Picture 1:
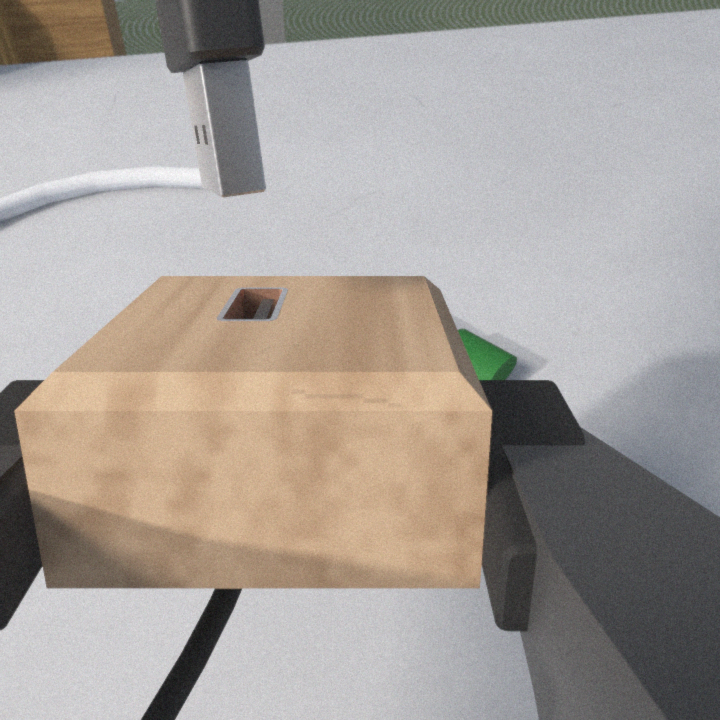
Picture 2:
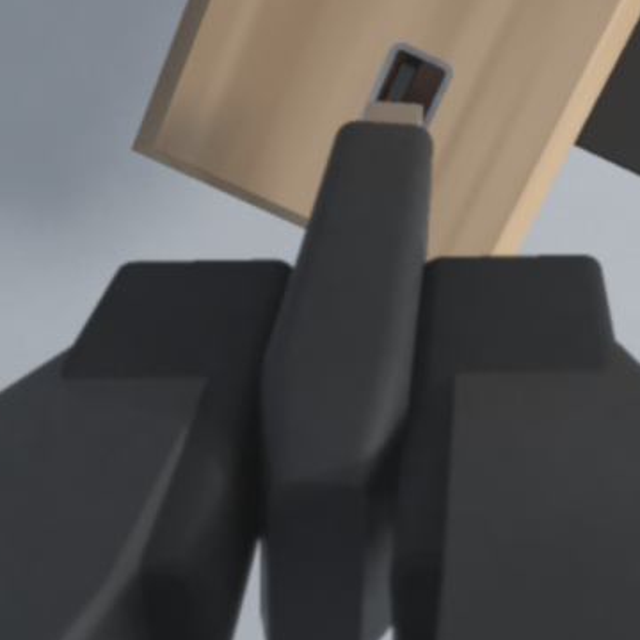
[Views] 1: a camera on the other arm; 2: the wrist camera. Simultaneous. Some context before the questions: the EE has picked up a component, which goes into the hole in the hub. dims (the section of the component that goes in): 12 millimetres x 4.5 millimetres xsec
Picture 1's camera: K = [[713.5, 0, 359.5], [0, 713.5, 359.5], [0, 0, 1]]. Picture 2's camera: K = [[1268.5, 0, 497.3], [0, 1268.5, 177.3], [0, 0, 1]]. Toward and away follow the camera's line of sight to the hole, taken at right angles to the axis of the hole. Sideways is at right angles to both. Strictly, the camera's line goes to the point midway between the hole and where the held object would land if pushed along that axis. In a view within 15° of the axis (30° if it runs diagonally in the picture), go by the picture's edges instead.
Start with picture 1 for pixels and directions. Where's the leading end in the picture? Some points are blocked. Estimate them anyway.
(232, 190)
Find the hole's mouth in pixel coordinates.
(254, 303)
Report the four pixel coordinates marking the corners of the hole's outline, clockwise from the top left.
(241, 289), (282, 289), (270, 319), (221, 319)
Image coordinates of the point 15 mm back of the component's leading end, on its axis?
(207, 30)
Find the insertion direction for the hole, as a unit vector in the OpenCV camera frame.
[0.00, 0.94, 0.34]
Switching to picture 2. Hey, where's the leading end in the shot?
(391, 170)
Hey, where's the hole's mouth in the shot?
(396, 118)
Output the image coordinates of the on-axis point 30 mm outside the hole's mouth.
(329, 246)
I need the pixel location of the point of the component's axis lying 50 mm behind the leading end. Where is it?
(316, 576)
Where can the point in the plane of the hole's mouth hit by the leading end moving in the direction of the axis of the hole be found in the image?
(412, 126)
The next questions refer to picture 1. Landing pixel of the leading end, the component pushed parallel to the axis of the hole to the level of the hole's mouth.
(239, 303)
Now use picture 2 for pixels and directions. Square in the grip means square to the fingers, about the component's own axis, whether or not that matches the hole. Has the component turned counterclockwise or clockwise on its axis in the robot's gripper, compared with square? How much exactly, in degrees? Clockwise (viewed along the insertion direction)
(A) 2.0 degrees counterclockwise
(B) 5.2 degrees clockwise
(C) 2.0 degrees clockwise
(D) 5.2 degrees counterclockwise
B
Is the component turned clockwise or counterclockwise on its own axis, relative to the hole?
Counterclockwise
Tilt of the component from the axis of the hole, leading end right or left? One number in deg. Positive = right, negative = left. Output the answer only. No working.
-5.6
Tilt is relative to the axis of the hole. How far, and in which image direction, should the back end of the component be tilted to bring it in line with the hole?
5.6° to the left
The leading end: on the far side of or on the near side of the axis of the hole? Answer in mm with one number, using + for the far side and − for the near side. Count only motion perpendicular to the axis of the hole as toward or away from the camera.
0.0
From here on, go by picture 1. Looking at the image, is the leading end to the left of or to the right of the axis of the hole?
Left
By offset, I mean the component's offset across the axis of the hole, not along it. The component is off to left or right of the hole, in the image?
Left
